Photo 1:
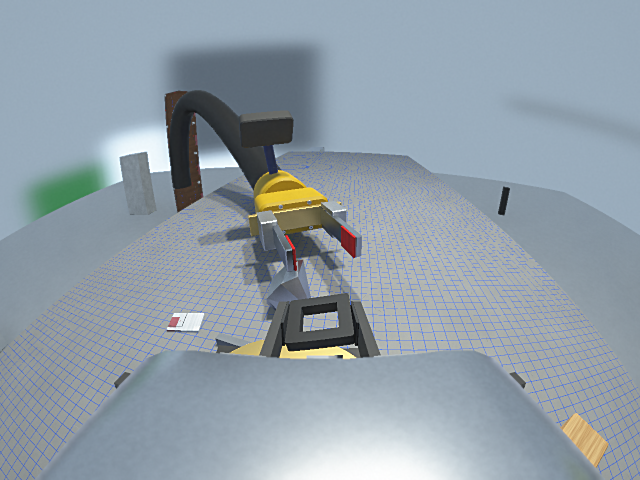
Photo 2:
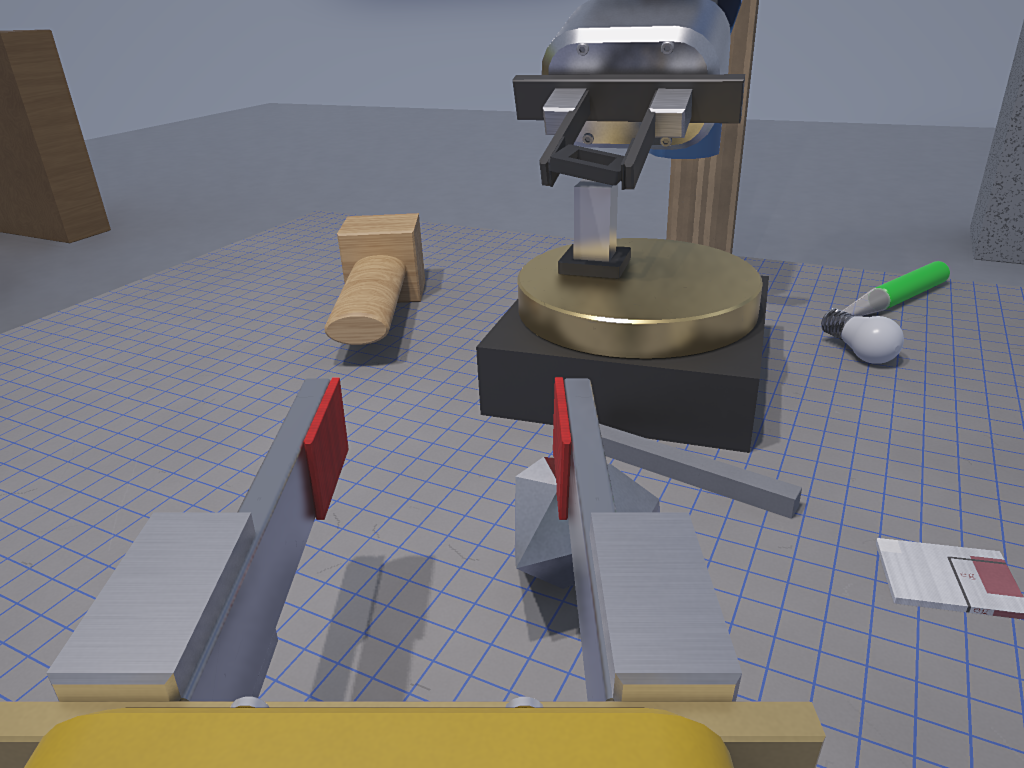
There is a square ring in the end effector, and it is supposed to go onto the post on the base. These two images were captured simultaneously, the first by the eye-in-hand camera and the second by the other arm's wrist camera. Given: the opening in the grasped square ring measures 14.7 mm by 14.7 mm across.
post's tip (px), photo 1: (325, 369)
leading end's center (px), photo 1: (321, 325)
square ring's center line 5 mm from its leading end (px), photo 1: (318, 316)
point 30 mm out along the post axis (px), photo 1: (326, 309)
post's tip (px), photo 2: (596, 183)
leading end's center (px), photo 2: (590, 171)
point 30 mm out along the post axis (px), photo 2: (597, 101)
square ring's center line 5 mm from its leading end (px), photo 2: (592, 157)
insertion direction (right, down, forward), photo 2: [0.04, 0.88, 0.47]
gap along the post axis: 8.1 mm
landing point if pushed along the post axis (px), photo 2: (589, 193)
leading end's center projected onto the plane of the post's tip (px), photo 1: (321, 339)

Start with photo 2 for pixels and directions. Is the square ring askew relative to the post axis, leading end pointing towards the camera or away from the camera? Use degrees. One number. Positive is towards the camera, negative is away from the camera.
-2

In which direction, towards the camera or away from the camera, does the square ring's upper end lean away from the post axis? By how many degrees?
2° towards

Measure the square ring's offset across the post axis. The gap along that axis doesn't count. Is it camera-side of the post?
Yes.

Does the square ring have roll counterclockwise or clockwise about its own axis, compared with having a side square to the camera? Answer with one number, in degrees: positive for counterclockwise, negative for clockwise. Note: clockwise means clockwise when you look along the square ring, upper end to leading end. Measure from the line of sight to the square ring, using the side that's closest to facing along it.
-12

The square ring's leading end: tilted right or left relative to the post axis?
left

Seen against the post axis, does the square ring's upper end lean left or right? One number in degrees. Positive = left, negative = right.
-10

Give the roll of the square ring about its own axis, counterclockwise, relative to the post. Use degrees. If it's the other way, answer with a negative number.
-1

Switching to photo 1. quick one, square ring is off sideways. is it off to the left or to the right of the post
to the left

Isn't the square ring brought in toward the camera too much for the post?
No
